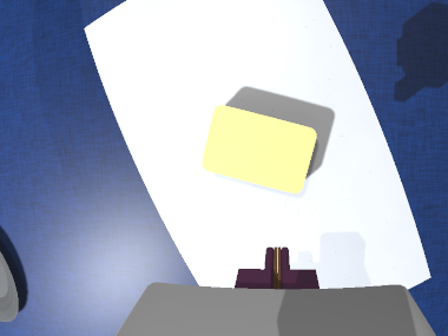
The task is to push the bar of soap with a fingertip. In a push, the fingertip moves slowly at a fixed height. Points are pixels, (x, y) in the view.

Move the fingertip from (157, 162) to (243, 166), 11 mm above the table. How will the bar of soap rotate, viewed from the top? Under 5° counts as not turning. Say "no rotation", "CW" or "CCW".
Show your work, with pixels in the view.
In the view, it goes mostly right.
The center of mass is at (259, 148).
The push's line passes below the center of mass.
Pushing right, below the center of mass, turns it counterclockwise.
Answer: CCW
